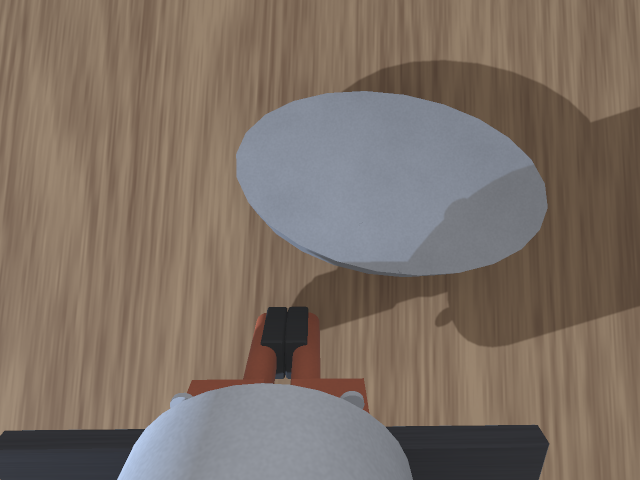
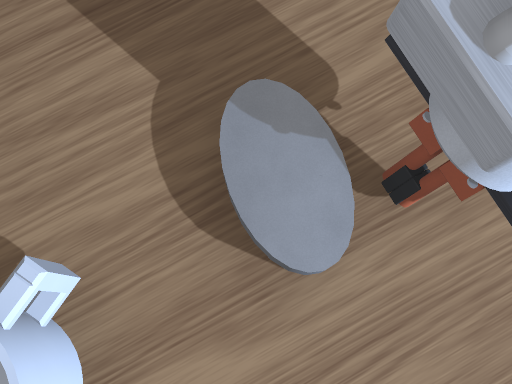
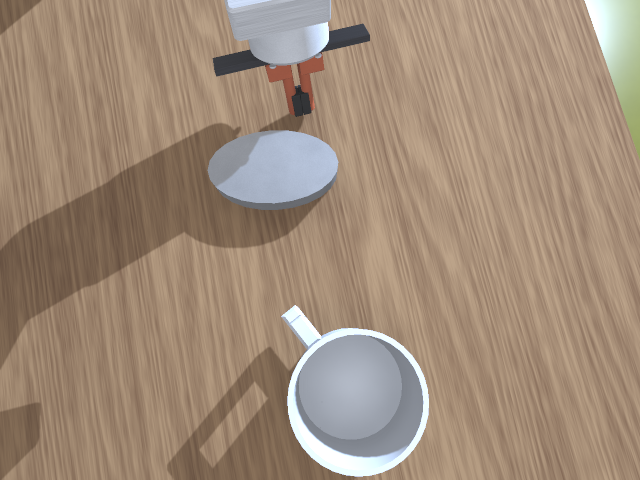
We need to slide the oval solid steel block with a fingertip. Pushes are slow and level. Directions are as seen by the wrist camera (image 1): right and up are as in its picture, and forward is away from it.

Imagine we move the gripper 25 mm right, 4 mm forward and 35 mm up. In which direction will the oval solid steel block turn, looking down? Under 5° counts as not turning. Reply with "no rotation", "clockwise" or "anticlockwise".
no rotation
